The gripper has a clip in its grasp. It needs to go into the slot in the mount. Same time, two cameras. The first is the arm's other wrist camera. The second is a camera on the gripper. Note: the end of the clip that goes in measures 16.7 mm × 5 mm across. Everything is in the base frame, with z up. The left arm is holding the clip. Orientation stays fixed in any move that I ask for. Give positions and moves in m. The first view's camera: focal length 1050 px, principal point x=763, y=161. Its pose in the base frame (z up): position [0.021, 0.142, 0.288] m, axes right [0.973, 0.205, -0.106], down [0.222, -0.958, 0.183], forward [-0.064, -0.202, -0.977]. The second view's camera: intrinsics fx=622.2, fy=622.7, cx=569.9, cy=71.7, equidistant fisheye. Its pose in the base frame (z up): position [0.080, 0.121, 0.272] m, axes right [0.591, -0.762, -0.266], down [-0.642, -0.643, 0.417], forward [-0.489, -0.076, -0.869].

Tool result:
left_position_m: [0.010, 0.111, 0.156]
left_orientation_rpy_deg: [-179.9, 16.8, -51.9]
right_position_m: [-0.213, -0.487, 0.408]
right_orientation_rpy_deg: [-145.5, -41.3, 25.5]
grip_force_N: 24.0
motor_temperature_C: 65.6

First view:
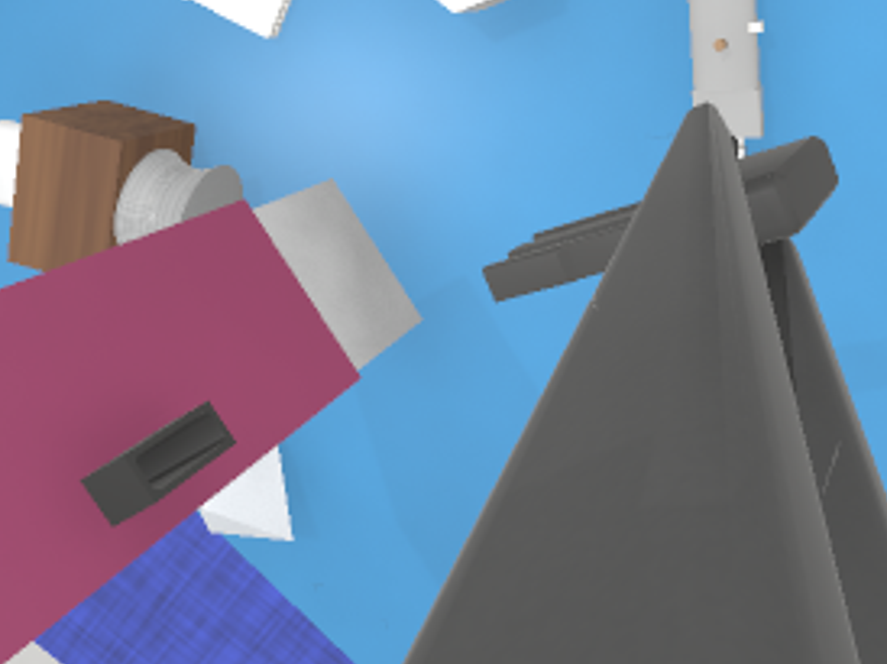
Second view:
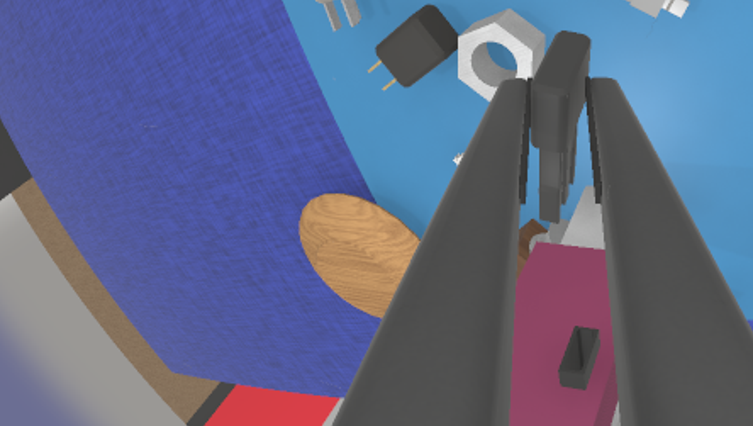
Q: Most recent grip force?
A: 24.0 N
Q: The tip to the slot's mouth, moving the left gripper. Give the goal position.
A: [-0.039, 0.067, 0.150]
